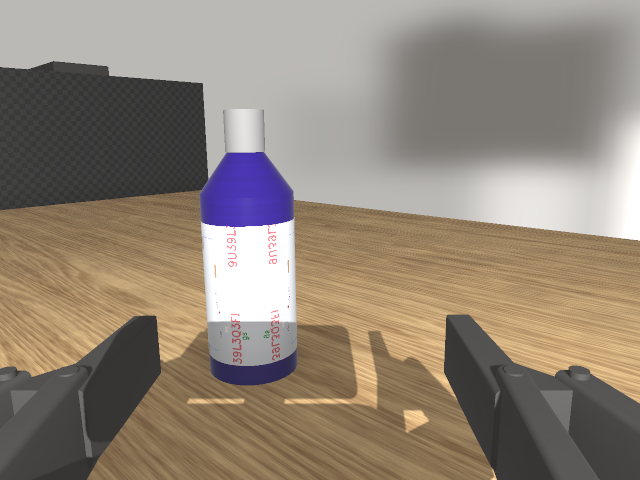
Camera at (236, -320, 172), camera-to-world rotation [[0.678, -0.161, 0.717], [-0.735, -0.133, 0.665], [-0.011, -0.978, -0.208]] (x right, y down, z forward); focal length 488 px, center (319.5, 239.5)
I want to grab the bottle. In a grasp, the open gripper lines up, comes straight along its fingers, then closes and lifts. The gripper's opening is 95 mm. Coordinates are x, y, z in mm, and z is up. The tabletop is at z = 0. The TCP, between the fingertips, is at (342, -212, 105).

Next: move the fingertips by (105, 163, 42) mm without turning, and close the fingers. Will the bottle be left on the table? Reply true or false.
true

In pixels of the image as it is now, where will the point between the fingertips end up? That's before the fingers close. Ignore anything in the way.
(240, 174)

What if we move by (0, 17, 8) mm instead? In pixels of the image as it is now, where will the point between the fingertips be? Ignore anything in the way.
(265, 308)

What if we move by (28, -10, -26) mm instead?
(374, 394)

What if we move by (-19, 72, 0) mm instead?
(141, 309)
